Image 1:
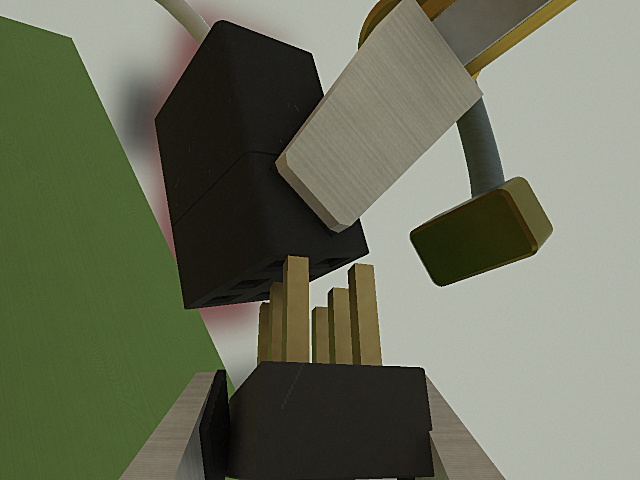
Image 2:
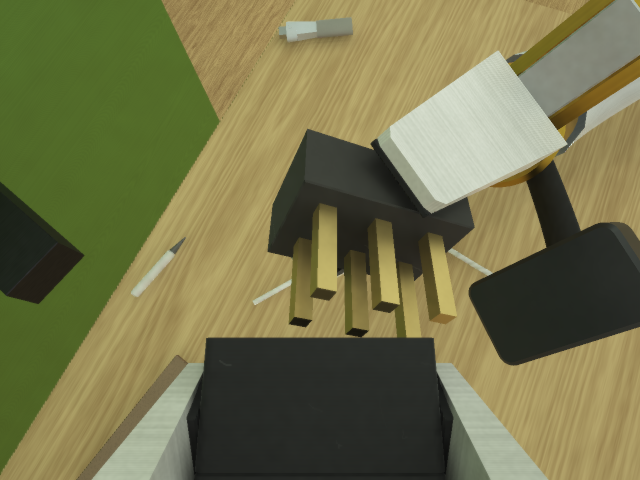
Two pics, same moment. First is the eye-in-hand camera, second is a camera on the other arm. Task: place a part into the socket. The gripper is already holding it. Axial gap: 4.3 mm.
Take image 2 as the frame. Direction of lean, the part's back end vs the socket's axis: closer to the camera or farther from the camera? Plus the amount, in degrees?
17 deg farther

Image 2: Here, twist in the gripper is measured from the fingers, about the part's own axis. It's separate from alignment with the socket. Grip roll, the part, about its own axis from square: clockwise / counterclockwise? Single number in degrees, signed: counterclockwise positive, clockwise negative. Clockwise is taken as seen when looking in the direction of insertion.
-16

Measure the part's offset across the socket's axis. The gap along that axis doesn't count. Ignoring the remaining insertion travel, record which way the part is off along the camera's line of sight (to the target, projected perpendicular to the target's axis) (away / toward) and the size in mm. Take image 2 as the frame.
Toward, 1.1 mm

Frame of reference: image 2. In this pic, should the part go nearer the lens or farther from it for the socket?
Farther

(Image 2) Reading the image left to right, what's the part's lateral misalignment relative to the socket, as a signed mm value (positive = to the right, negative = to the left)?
+9.7 mm

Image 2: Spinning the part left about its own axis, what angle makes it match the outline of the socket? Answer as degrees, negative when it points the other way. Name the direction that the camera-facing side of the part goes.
21

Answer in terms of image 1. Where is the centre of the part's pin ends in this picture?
(310, 288)

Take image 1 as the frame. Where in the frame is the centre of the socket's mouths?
(272, 282)

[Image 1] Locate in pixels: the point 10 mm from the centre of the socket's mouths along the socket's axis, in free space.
(282, 328)

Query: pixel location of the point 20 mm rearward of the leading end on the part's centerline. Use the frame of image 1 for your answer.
(311, 393)

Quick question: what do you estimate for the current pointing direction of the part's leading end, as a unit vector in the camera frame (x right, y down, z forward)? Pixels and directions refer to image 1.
[-0.02, -0.89, 0.46]

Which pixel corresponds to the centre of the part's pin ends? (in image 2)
(370, 320)

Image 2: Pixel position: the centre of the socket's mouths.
(319, 344)

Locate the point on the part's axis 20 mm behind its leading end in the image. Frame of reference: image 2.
(366, 235)

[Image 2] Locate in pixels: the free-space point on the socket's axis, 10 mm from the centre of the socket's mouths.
(319, 292)

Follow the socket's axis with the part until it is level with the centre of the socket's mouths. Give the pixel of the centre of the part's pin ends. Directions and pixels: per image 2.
(371, 343)

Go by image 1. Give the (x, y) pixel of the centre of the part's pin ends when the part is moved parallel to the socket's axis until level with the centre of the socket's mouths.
(305, 268)

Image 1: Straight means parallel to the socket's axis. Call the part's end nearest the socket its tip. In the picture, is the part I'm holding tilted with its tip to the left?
No

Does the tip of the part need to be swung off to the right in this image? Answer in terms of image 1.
No.
